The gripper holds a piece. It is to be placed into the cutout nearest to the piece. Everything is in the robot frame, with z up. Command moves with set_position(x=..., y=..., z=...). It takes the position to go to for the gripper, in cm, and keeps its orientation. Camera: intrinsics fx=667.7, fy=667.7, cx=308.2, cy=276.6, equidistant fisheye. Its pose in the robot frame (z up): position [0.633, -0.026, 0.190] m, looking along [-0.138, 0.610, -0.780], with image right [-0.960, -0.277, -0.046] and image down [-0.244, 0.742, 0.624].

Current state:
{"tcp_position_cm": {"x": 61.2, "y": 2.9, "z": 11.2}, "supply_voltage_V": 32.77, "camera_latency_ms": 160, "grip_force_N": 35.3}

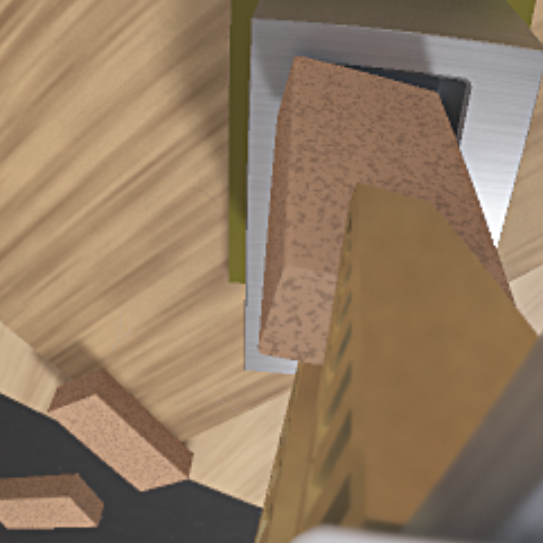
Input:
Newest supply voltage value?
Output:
32.77 V
